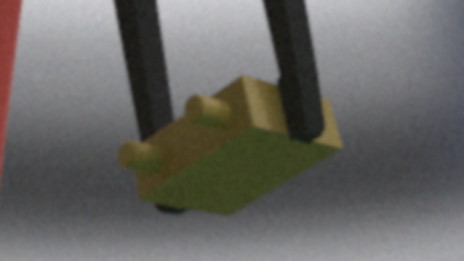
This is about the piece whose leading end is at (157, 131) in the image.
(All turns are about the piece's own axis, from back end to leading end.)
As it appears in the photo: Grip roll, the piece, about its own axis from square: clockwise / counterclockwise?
counterclockwise
